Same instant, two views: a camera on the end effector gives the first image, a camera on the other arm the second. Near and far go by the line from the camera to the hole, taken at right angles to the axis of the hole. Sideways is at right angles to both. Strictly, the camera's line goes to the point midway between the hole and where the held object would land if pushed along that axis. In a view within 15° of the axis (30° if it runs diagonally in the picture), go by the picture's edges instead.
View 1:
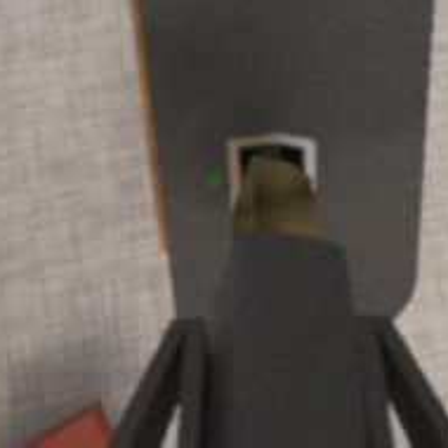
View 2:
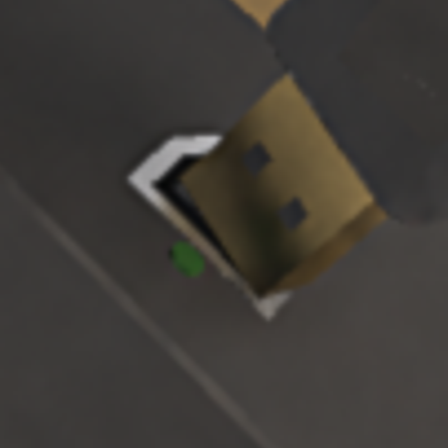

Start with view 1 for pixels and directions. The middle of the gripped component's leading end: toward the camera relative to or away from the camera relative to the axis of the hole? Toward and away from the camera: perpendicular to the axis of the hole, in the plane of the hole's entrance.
Away

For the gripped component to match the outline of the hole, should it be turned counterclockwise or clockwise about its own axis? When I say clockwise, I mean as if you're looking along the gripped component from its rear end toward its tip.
Counterclockwise

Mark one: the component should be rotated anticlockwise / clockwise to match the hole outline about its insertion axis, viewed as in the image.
anticlockwise

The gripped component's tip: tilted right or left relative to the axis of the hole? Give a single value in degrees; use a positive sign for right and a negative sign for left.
7.5

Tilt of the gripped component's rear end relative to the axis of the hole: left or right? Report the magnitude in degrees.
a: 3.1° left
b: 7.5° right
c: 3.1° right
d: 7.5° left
d

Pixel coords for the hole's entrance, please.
(272, 170)

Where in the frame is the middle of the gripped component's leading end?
(273, 186)

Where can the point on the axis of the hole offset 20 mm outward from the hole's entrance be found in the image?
(306, 329)

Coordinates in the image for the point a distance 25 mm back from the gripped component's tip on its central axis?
(281, 405)

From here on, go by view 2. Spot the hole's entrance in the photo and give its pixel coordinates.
(231, 213)

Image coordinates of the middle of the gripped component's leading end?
(260, 227)

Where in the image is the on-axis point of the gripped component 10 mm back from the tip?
(366, 130)

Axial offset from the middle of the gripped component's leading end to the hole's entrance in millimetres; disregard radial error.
1 mm

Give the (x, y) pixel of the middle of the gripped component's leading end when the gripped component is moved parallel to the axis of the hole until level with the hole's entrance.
(252, 235)

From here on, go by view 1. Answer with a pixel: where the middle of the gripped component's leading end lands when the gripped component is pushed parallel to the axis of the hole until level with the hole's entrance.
(272, 181)

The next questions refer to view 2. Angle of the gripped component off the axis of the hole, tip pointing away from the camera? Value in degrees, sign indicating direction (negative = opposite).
7.5

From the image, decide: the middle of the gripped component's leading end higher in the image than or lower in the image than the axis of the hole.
Lower
